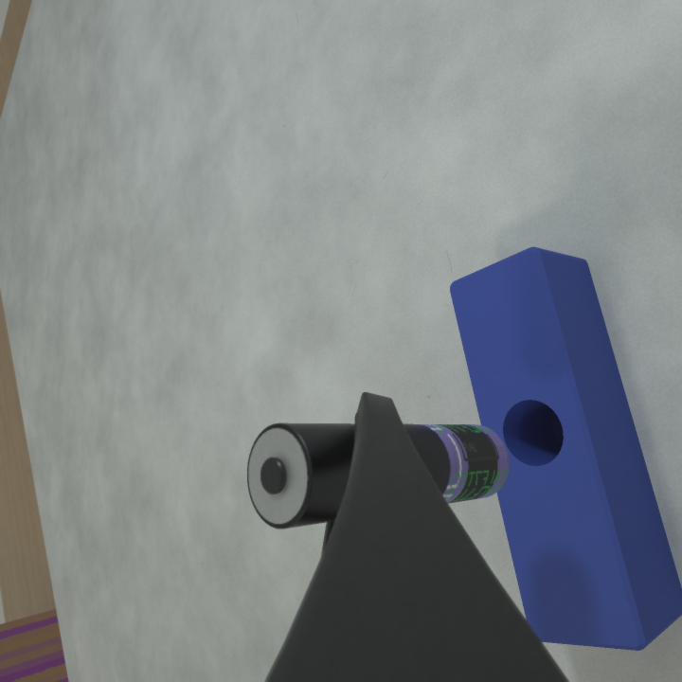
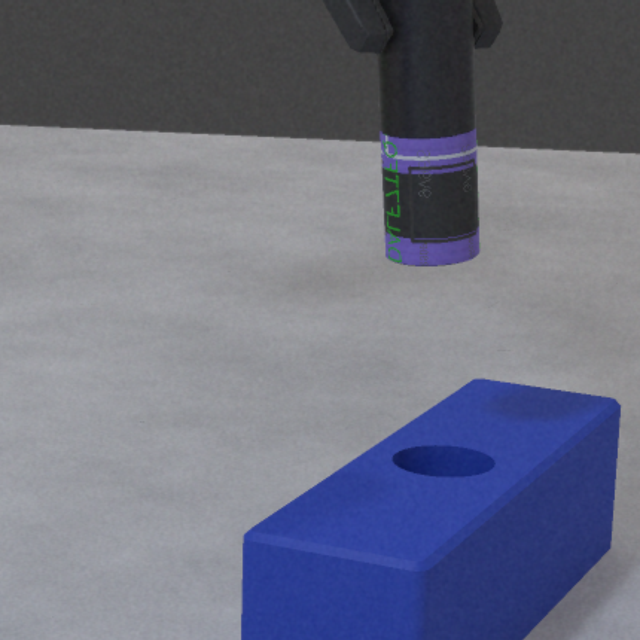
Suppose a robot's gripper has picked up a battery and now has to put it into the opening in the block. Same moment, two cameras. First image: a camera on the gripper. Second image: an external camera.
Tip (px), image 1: [477, 461]
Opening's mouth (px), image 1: [531, 432]
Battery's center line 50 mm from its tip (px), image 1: [336, 471]
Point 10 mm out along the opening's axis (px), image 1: [514, 435]
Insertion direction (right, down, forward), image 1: [0.73, 0.02, 0.68]
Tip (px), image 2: [432, 255]
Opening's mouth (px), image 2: [443, 460]
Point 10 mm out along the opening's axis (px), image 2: [445, 412]
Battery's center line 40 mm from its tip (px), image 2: [425, 49]
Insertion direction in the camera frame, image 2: [-0.03, 0.96, 0.27]
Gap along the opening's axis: 40 mm
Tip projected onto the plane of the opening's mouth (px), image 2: [423, 450]
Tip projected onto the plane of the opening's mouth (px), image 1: [553, 444]
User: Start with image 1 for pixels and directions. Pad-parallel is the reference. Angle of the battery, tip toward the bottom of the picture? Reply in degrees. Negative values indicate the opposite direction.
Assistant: 5
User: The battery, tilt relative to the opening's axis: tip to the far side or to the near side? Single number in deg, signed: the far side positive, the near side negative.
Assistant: 3
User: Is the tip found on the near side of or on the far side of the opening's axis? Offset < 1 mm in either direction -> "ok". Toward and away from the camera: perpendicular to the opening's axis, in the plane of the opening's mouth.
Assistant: Near side
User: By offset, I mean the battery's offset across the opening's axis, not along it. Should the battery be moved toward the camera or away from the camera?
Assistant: away from the camera
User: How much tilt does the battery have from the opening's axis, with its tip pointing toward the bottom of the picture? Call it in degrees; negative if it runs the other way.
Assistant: 4
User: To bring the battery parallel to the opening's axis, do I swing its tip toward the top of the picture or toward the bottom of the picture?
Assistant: Up
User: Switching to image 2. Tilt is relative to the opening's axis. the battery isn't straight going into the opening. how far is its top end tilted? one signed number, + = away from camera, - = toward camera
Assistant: -3°
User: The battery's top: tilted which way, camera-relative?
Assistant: Toward the camera.
